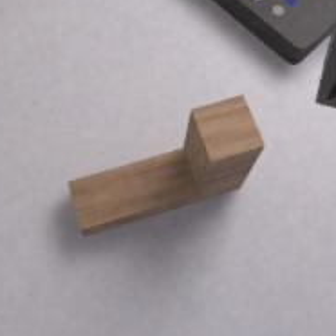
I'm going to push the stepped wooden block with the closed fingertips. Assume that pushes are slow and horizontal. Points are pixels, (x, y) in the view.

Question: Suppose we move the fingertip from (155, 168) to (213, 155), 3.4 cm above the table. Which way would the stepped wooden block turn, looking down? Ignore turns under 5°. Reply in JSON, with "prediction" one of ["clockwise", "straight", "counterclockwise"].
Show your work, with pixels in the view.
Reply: In the view, it goes mostly right.
The center of mass is at (183, 168). Projected to the push's height, it's at (185, 161).
The push's line passes through the center of mass.
Pushing right, through the center of mass, slides it with almost no turn.
Answer: {"prediction": "straight"}
